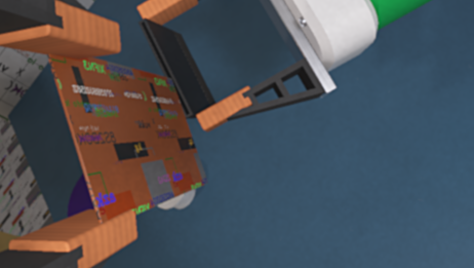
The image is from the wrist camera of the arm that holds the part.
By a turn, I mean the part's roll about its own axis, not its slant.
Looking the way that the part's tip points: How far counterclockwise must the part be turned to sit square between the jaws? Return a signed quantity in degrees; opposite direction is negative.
-16.3

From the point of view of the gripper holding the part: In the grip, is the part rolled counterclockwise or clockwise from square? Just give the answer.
counterclockwise

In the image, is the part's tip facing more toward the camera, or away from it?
away

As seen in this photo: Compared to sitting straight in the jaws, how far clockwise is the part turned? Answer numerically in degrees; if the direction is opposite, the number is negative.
-16.3

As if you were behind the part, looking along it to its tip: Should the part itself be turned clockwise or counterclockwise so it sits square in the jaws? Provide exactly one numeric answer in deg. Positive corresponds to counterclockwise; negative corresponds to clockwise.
-16.3
